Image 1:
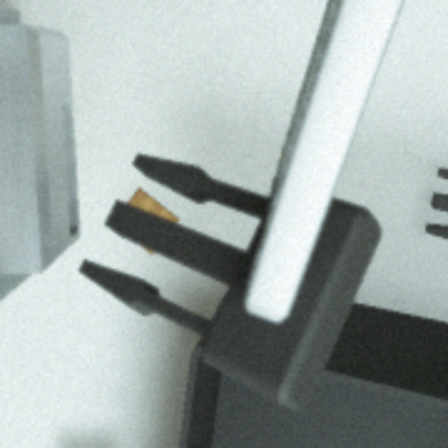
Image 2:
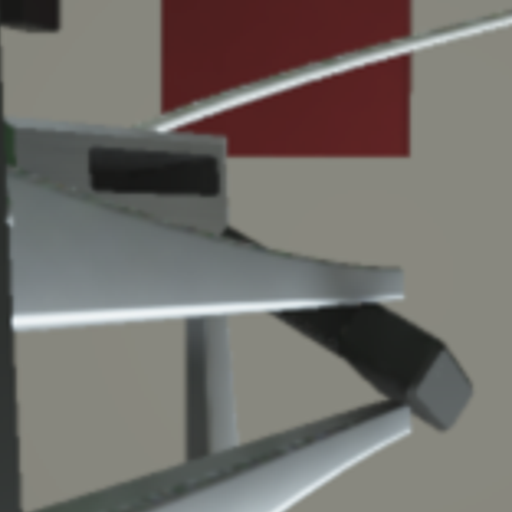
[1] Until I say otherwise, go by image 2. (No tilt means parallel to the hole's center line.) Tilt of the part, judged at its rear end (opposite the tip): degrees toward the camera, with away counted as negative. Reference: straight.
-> -13°

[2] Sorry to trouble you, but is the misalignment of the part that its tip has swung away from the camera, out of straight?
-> No

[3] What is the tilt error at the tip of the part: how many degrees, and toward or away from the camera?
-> 13° toward the camera

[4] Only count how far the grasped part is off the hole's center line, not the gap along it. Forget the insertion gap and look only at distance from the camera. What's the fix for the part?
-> Move it toward the camera.

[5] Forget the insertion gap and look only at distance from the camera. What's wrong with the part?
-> Too far from the camera.

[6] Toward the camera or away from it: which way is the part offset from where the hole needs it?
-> Away

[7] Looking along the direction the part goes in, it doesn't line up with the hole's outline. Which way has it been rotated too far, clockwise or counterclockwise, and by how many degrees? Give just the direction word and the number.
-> clockwise 27

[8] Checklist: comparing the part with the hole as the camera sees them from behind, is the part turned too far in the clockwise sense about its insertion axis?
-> Yes

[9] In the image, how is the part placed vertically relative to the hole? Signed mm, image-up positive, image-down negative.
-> -19 mm

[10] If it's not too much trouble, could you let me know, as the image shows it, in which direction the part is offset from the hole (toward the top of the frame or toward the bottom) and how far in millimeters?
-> Toward the bottom of the frame, 19 mm

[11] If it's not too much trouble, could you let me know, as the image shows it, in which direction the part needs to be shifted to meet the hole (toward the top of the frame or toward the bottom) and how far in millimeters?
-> Toward the top of the frame, 19 mm

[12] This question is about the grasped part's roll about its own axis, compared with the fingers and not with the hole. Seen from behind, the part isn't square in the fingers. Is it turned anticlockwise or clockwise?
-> clockwise

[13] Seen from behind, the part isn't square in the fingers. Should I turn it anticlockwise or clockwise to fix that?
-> anticlockwise

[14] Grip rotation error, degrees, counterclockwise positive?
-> -22°

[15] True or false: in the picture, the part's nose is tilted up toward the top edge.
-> True

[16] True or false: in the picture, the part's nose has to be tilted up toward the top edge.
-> False

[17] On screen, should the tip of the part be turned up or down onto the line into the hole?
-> down
